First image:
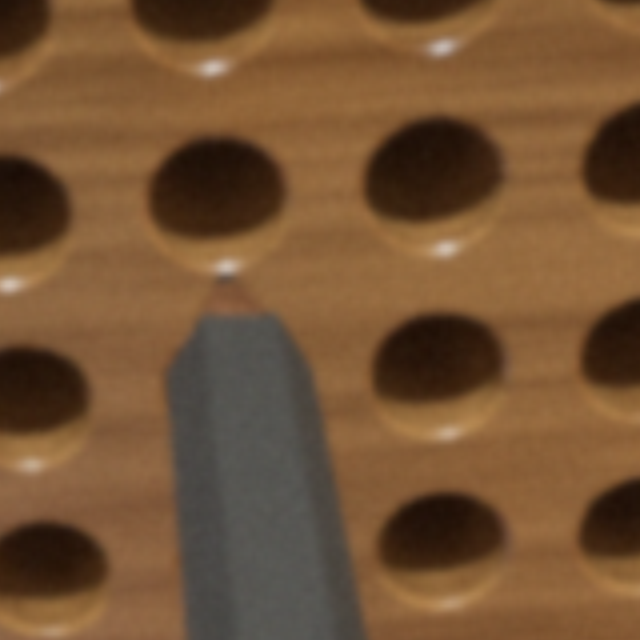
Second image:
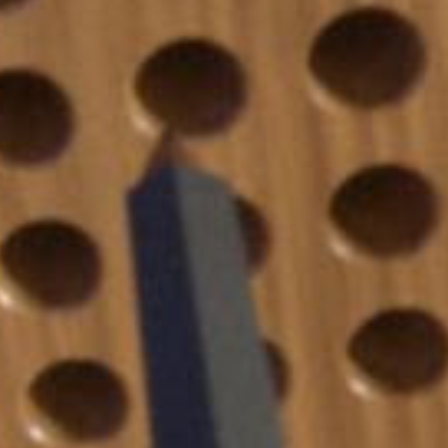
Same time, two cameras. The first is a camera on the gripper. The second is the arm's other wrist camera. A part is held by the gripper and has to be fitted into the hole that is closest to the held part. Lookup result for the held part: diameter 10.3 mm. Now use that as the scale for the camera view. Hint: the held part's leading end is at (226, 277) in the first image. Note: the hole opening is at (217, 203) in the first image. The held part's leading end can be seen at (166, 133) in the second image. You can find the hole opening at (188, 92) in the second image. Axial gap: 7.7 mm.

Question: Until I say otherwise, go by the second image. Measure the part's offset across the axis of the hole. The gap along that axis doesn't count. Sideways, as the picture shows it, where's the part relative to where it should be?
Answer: Too far left
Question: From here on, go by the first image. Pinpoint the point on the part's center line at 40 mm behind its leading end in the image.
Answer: (267, 575)
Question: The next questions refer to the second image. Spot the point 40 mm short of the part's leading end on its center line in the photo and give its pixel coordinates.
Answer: (205, 383)
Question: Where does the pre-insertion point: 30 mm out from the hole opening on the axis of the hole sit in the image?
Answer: (219, 250)
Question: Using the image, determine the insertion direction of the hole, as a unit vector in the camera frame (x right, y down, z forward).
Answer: [0.02, -0.44, 0.90]
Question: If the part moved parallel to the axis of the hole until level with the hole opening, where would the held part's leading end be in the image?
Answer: (161, 97)
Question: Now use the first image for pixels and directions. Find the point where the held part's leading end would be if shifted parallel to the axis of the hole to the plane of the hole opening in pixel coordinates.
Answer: (220, 234)
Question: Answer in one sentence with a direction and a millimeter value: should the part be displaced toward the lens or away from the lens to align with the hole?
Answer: It should be displaced 3 mm toward the lens.
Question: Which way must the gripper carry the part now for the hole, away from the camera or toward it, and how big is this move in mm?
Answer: Toward the camera, 3 mm.
